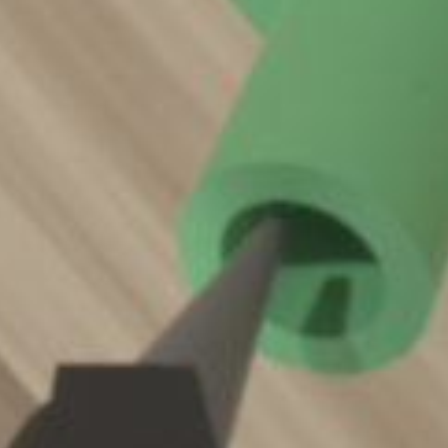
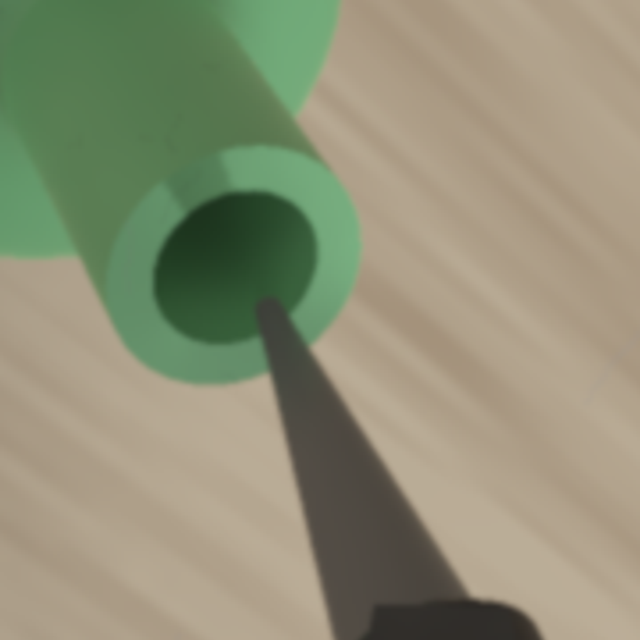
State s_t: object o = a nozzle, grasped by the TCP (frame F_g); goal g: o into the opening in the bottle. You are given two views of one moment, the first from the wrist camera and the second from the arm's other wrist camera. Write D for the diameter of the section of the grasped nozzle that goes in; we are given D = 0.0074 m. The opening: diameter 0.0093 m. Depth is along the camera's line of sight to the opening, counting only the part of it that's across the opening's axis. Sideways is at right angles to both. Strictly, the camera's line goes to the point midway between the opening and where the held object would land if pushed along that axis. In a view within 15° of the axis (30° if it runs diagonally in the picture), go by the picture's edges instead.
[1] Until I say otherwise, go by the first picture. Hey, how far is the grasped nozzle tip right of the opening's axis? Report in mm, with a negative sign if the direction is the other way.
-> -2.2
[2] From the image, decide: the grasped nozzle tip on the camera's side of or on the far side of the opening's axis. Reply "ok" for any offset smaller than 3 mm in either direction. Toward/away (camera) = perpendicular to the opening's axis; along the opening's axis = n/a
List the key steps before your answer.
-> The first picture: leading end at [273, 230], opening at [301, 270]
The second picture: leading end at [267, 306], opening at [236, 267]
Let g be the gap along the axis, d the offset away from the first picture's camera, and s the offset to the right in the first picture
s ≈ -2.2 mm
In the first picture it looks -1.2 mm out along the axis: 0.71 g + 0.7 d + 0.01 s = -1.2
In the second picture it looks 2.6 mm out along the axis: 0.57 g - 0.62 d - 0.53 s = 2.6
Solving: g = 0.3 mm, d = -2.0 mm
So: ok
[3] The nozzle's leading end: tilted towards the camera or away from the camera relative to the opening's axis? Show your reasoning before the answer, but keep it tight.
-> Leading end at [273, 230]
10 mm back along its center line: [220, 327]
If it were straight, that would be at [215, 363]
The difference has a component of 30.5 px towards the camera
At about 14.2 px/mm, that's 30.5 / 14.2 = 2.1 mm
Its rear end leans asin(2.1 / 10) = 12° that way, so its leading end points away from the camera
So: Away
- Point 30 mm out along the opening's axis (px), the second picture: [448, 619]
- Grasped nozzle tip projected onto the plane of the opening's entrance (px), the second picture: [265, 303]
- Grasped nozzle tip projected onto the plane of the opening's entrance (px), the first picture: [274, 226]
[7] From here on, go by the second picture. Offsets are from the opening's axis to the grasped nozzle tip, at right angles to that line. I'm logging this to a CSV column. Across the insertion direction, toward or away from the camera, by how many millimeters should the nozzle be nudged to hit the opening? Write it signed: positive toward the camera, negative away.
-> 3.0
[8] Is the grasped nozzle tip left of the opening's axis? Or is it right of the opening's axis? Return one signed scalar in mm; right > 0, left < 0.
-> 0.3
